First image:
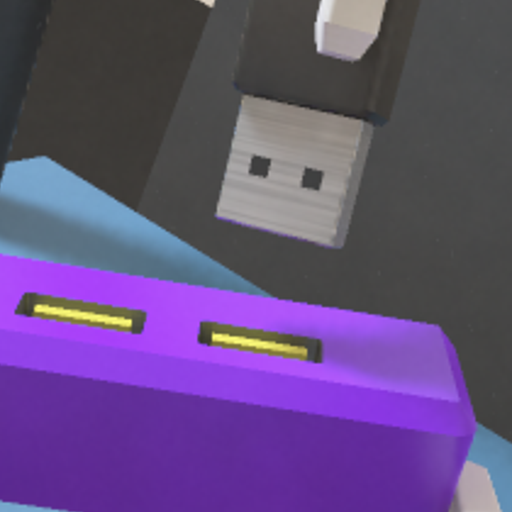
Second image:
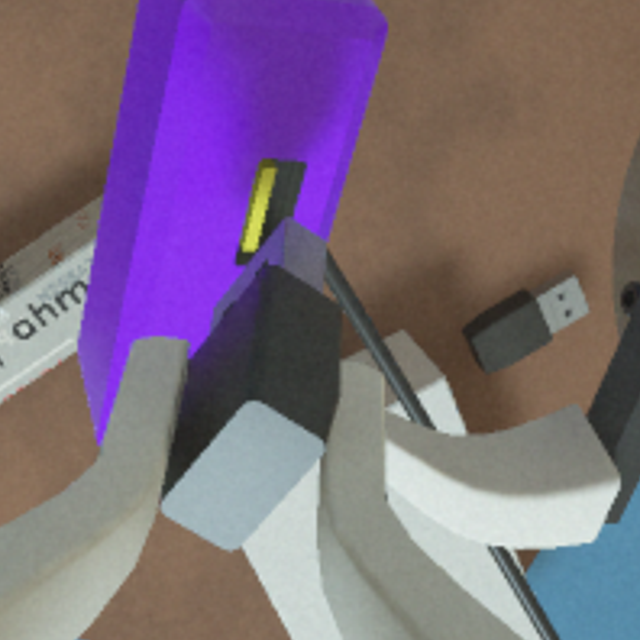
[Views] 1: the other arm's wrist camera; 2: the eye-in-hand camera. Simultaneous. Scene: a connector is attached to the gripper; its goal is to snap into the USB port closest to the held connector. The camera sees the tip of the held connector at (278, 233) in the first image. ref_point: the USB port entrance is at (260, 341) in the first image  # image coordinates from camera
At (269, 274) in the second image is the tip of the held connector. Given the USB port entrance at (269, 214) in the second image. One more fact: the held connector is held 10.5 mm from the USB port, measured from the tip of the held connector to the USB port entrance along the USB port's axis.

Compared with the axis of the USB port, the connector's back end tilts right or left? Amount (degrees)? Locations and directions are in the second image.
14 degrees left
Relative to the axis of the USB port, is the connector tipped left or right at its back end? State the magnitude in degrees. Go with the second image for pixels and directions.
14 degrees left
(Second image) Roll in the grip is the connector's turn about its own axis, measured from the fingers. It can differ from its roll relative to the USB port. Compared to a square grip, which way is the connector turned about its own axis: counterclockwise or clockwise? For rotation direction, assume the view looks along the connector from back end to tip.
clockwise
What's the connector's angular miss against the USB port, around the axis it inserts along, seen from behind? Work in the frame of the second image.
23 degrees clockwise
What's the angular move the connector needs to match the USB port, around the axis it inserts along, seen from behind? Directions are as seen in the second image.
23 degrees counterclockwise
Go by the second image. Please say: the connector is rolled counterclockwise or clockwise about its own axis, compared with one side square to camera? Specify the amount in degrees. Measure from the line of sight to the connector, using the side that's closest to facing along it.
28 degrees clockwise
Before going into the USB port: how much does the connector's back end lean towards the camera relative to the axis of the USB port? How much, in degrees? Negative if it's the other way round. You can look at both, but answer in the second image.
14
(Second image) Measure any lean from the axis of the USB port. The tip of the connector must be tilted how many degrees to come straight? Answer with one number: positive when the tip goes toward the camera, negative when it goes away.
+14°
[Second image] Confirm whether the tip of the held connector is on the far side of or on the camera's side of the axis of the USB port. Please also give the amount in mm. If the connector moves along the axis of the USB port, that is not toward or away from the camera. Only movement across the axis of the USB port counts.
1.4 mm to the camera's side
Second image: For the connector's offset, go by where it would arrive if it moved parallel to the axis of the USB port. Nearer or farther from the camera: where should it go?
farther
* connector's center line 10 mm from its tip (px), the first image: (304, 129)
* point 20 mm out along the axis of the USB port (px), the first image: (298, 147)
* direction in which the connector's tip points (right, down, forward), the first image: [-0.23, 0.95, 0.19]
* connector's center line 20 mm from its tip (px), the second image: (253, 393)
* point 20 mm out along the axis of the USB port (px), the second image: (327, 337)
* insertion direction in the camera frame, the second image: [-0.27, -0.57, 0.77]
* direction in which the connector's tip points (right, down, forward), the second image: [0.03, -0.47, 0.88]
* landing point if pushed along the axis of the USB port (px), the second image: (242, 214)
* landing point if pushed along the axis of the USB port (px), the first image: (260, 328)
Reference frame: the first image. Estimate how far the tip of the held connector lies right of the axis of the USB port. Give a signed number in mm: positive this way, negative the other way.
-0.3
